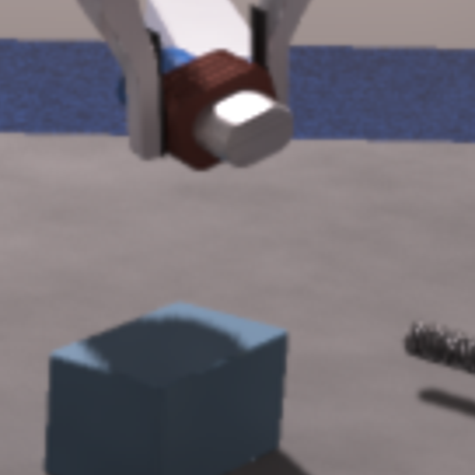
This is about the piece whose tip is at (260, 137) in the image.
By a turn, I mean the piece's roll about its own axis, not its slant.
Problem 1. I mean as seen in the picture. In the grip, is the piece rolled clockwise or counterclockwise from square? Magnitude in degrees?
13.2 degrees counterclockwise
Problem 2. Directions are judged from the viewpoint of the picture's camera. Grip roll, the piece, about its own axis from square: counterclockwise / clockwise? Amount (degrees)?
13.2 degrees counterclockwise
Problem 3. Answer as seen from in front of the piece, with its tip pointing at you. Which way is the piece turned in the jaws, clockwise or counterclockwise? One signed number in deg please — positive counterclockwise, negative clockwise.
13.2
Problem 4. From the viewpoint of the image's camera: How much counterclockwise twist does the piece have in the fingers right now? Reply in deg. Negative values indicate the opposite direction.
13.2
